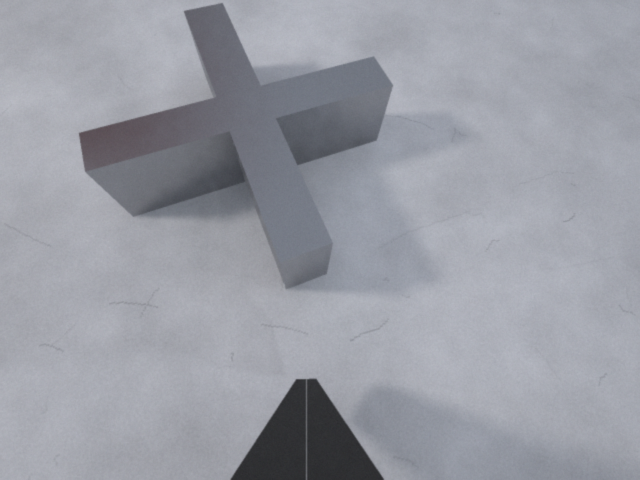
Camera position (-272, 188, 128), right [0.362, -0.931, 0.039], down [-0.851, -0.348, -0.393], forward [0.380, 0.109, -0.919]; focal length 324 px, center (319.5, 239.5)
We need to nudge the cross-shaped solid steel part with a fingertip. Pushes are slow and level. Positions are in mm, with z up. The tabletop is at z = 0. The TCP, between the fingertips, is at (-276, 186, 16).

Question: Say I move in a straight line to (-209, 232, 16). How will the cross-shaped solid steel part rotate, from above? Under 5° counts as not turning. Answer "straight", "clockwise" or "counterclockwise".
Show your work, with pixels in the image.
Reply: The push goes from (306, 396) to (263, 179).
In the image, it goes mostly up.
The center of mass is at (252, 137).
The push's line passes through the center of mass.
Pushing up, through the center of mass, slides it with almost no turn.
Answer: straight
